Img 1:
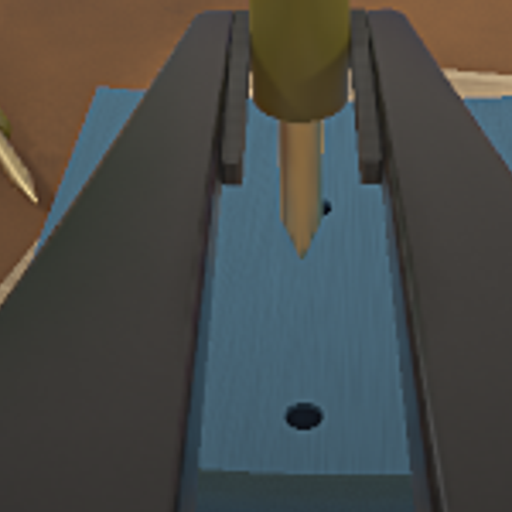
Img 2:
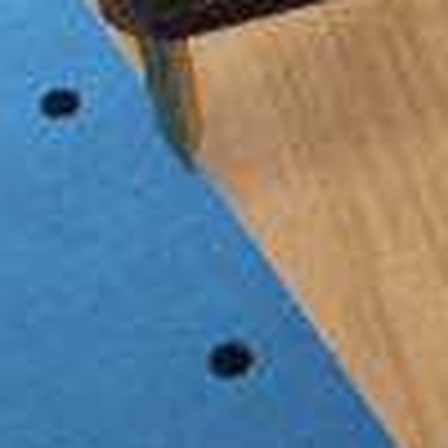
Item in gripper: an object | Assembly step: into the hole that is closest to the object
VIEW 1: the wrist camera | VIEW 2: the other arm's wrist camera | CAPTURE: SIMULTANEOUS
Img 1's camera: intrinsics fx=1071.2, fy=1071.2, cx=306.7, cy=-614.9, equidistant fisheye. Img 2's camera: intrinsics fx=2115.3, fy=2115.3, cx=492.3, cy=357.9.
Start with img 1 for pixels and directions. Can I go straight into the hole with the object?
Yes. It's lined up and straight, so slide it straight in.
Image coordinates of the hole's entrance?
(303, 416)
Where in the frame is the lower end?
(301, 256)
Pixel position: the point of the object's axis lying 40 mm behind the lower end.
(300, 47)
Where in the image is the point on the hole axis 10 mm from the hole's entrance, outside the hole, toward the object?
(303, 384)
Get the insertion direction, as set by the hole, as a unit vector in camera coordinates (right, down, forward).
[0.00, 1.00, -0.01]
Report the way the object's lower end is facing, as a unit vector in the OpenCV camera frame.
[0.00, 1.00, -0.02]
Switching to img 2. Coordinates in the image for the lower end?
(190, 170)
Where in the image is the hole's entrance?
(230, 359)
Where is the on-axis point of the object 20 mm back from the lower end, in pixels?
(167, 66)
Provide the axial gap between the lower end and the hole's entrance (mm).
43.4 mm
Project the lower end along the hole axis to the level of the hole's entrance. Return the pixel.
(230, 359)
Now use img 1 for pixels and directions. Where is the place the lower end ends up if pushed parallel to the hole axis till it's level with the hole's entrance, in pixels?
(303, 416)
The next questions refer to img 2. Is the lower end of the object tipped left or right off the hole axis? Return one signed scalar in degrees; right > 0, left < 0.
0
